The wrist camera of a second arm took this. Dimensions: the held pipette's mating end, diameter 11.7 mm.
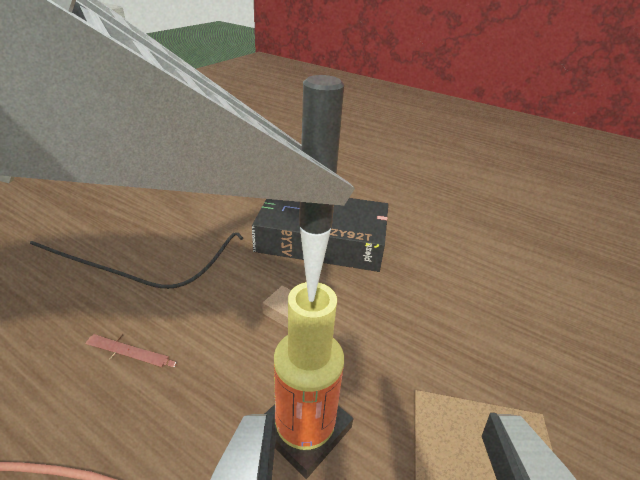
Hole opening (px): [312, 298]
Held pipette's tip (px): [311, 299]
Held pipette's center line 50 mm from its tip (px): [317, 200]
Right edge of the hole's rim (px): [329, 299]
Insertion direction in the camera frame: [-0.05, 0.79, 0.61]
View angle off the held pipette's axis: 44°
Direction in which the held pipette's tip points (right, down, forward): [-0.05, 0.79, 0.61]
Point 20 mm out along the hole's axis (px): [314, 266]
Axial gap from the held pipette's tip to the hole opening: 12 mm
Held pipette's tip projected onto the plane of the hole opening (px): [310, 318]
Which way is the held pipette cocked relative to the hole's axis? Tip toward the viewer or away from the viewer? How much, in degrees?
0°
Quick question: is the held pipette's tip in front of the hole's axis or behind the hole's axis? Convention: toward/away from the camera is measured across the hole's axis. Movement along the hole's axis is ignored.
In front
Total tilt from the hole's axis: 0°
